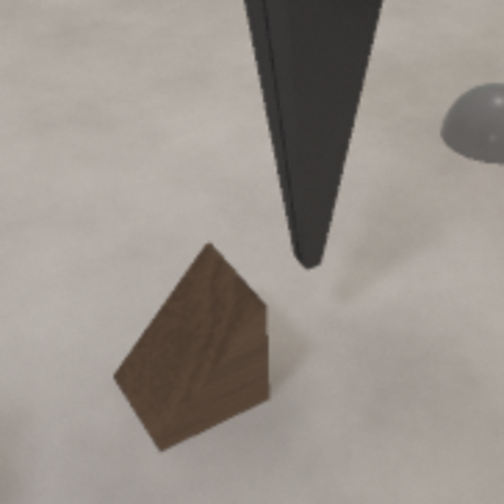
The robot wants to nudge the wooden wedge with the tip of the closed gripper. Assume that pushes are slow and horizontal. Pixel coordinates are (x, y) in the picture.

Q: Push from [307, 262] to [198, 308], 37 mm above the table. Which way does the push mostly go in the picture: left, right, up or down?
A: left

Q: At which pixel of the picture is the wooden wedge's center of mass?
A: [203, 352]

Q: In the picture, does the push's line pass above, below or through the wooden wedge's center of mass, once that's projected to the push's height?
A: Through it

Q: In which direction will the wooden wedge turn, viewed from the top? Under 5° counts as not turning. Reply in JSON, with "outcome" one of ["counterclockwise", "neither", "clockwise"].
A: {"outcome": "neither"}
